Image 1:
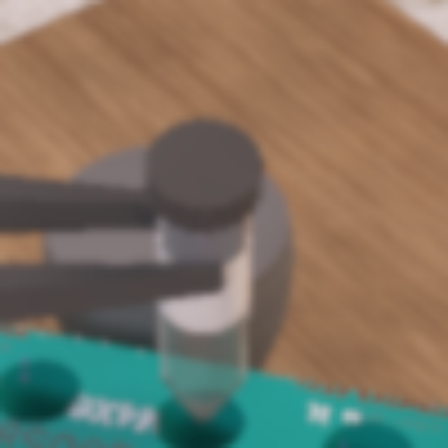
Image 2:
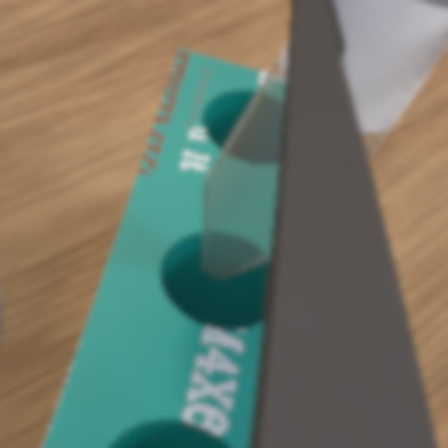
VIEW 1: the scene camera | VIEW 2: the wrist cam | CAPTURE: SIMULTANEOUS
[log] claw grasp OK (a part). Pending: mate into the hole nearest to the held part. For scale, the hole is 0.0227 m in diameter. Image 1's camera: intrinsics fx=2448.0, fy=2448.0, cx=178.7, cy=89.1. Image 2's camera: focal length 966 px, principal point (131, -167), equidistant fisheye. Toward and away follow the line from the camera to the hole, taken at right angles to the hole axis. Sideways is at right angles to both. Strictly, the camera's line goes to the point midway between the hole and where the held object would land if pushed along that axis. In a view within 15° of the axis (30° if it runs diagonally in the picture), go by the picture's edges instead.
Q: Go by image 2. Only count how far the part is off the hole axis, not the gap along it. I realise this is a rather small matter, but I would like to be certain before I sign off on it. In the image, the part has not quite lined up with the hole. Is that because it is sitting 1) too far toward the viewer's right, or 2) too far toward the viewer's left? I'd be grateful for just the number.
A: 2
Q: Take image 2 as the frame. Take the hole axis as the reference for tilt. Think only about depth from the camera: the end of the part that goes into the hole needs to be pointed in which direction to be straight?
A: Away from the camera
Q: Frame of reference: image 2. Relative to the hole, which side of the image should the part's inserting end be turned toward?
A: Right
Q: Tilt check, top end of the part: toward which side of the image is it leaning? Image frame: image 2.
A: Right
